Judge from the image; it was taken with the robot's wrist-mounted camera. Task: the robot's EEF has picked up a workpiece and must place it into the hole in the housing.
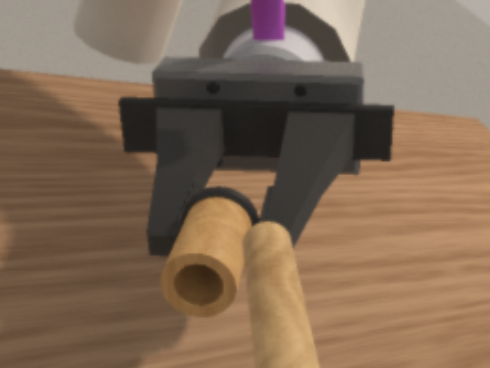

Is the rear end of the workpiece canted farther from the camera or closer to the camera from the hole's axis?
Closer
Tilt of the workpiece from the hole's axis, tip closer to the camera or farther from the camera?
Farther
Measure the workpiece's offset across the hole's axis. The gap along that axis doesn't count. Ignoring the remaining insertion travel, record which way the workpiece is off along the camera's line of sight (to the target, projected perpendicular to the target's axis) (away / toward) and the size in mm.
Toward, 22 mm
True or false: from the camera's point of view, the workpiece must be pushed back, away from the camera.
True
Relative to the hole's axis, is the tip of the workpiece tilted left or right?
Left
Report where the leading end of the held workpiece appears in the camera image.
(266, 243)
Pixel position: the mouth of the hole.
(198, 286)
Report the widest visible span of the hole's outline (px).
50 px
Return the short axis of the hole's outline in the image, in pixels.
40 px
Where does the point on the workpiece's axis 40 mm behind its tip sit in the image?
(284, 351)
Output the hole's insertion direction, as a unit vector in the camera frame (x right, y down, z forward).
[0.04, -0.46, 0.89]
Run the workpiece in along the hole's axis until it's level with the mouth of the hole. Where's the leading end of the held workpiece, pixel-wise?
(270, 225)
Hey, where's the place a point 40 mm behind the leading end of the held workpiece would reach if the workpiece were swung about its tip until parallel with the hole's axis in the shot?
(241, 354)
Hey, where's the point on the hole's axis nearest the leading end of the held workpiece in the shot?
(191, 305)
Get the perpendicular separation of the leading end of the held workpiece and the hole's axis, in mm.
26 mm
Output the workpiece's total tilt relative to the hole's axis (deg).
11°
